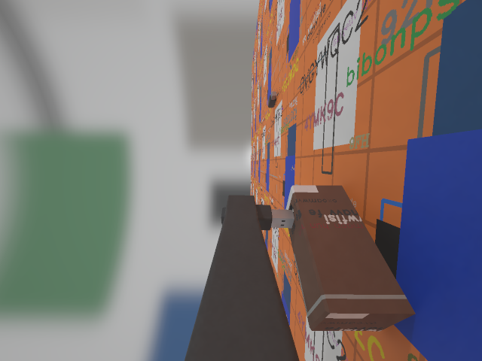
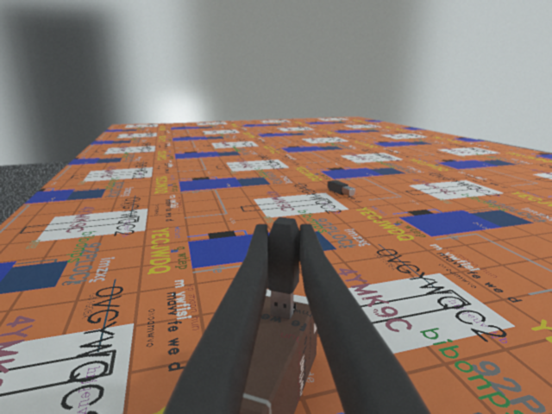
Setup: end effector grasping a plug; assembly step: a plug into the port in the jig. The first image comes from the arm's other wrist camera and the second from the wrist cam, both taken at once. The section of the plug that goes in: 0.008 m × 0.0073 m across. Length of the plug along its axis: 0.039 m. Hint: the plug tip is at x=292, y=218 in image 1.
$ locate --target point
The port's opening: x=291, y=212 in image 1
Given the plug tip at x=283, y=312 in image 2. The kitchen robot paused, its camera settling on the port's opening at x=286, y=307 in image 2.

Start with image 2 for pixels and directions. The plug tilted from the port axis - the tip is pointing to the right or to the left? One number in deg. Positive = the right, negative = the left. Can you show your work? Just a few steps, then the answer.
Tip at x=283, y=312
30 mm back along its center line: x=284, y=242
If it were straight, that would be at x=283, y=243
The difference has a component of 1.0 px to the right
At about 2.7 px/mm, that's 1.0 / 2.7 = 0.4 mm
Its back end leans asin(0.4 / 30) = 1° that way, so its tip points to the left
Answer: -1

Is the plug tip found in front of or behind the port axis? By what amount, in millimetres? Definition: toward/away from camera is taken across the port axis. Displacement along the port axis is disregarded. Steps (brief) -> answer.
Image 2: tip at x=283, y=312, port at x=286, y=307
Image 1: tip at x=292, y=218, port at x=291, y=212
Let g be the gap along the axis, d the offset away from image 2's camera, and s the offset to the right in image 2
s ≈ -1.3 mm
In image 2 it looks -2.2 mm out along the axis: 0.83 g + 0.56 d = -2.2
In image 1 it looks 3.3 mm across the axis (down is positive): -0.53 d - 0.85 s = 3.3
Solving: g = 0.1 mm, d = -4.1 mm
Answer: In front, 4.1 mm

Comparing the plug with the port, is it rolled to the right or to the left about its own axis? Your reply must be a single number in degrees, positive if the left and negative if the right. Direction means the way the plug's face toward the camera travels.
-2

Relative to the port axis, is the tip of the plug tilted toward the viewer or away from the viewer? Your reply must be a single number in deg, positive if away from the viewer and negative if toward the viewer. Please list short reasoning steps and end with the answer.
Tip at x=283, y=312
30 mm back along its center line: x=284, y=242
If it were straight, that would be at x=283, y=243
The difference has a component of 0.8 px away from the viewer
At about 1.13 px/mm, that's 0.8 / 1.13 = 0.7 mm
Its back end leans asin(0.7 / 30) = 1° that way, so its tip points toward the viewer
Answer: -1

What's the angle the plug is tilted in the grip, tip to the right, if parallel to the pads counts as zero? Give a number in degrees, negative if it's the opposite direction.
-1
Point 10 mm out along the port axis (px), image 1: x=273, y=211
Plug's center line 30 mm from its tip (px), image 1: x=237, y=216
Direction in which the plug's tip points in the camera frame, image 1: [1.00, 0.03, -0.01]
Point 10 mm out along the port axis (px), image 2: x=286, y=285
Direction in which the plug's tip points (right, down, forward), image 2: [-0.01, 0.95, 0.31]
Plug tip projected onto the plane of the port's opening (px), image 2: x=283, y=313
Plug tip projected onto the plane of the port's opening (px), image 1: x=292, y=218
